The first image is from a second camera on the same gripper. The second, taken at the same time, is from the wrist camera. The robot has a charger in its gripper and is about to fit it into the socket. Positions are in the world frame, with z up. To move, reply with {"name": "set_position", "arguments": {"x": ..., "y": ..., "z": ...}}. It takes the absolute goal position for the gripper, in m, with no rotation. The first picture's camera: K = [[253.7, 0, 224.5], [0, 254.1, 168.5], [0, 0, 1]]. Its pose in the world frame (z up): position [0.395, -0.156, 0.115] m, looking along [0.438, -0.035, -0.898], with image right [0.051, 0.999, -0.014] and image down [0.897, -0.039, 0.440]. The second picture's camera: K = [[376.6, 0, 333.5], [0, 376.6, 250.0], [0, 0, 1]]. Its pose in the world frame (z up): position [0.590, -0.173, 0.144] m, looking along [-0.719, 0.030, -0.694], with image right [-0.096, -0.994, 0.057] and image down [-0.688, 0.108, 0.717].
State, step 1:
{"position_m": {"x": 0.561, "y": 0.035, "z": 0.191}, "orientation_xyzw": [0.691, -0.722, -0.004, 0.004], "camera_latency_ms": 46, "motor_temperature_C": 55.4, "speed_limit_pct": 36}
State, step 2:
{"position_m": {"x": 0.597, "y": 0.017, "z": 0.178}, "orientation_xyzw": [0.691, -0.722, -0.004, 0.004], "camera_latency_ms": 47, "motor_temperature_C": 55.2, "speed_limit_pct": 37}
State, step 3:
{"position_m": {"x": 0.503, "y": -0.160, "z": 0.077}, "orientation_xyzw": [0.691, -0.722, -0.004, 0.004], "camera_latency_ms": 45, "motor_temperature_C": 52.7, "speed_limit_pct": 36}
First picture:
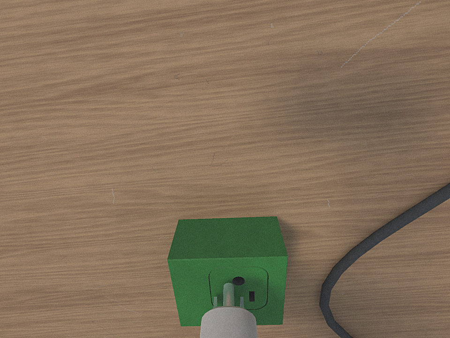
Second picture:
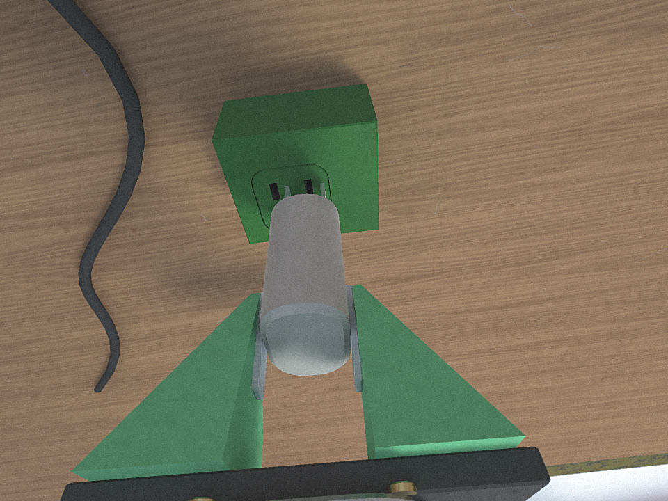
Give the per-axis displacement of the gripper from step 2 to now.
{"x": -0.094, "y": -0.177, "z": -0.101}
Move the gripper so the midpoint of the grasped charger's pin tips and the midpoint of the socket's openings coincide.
{"name": "set_position", "arguments": {"x": 0.503, "y": -0.155, "z": 0.075}}
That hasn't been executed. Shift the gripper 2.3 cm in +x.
{"name": "set_position", "arguments": {"x": 0.526, "y": -0.160, "z": 0.077}}
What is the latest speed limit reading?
36%
